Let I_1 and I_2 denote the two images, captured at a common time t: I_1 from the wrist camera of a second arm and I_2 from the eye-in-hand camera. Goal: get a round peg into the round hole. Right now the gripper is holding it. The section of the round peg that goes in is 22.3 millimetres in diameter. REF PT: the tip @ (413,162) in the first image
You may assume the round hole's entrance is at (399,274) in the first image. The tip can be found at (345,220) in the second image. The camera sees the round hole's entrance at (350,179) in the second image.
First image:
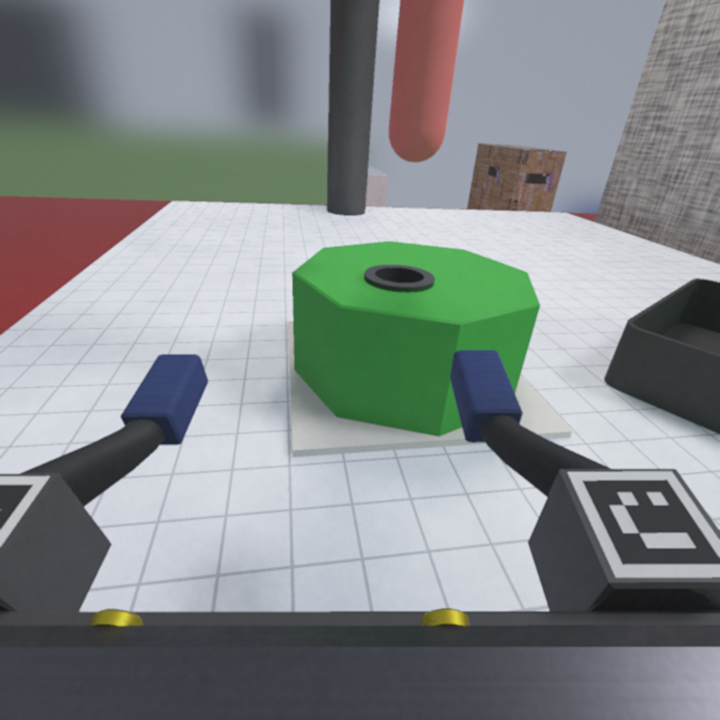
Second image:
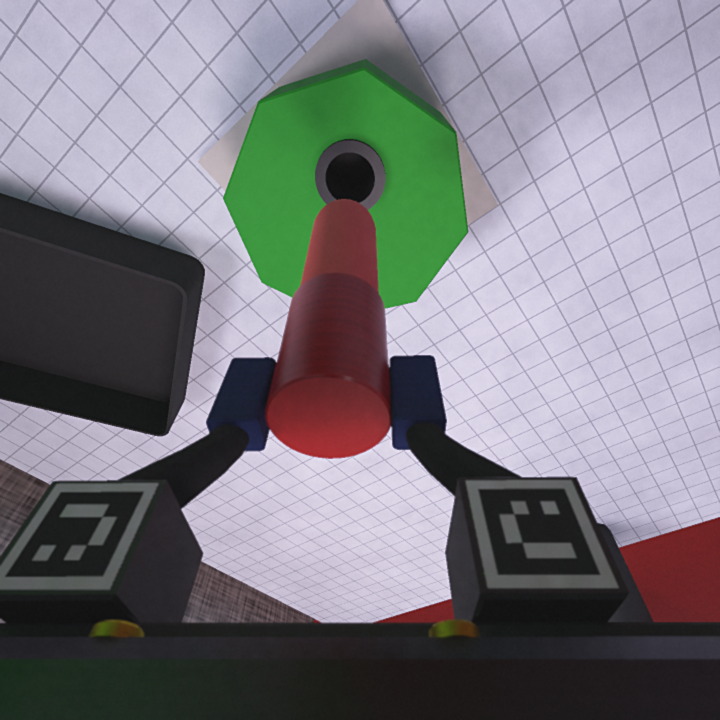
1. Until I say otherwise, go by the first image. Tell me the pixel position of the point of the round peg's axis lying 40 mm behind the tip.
(427,39)
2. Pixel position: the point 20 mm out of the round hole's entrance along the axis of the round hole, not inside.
(404,229)
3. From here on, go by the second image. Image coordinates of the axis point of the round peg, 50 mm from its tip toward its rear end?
(339,291)
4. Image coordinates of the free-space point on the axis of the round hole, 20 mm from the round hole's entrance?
(348,192)
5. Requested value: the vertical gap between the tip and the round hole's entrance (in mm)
46.3 mm
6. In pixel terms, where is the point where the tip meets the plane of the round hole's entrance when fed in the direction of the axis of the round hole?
(350,183)
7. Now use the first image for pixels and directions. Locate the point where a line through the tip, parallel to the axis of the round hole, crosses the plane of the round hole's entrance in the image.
(401,273)
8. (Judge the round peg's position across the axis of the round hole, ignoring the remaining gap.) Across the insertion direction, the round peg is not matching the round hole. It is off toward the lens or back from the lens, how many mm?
Back from the lens, 1.9 mm.
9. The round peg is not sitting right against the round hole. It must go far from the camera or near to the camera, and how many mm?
Near to the camera, by 1.9 mm.
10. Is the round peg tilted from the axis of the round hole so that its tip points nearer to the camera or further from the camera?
Nearer
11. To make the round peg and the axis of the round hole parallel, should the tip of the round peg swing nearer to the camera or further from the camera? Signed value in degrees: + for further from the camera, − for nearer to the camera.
3
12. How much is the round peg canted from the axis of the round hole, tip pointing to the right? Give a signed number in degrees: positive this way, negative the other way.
0
